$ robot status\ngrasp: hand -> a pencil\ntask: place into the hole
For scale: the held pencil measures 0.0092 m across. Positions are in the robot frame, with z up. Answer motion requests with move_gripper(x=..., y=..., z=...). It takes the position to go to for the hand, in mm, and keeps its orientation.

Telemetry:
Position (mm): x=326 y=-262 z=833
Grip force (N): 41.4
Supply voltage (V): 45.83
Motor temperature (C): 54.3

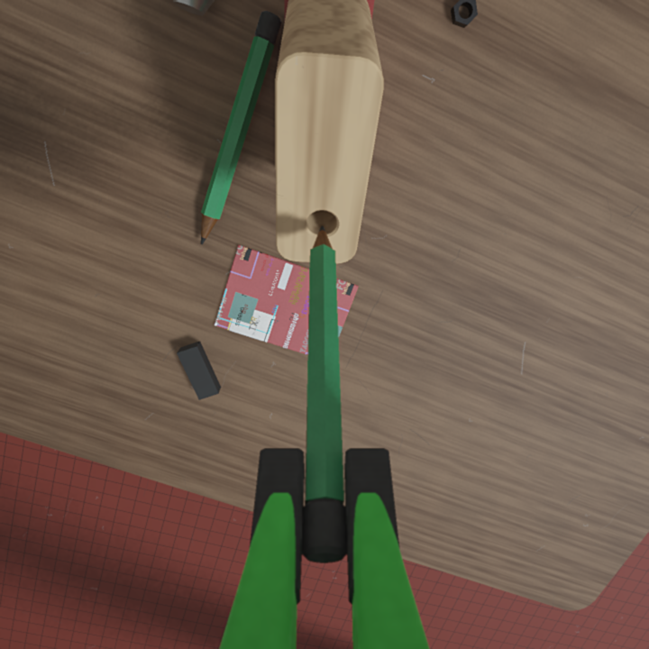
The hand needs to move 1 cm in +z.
move_gripper(x=326, y=-262, z=843)
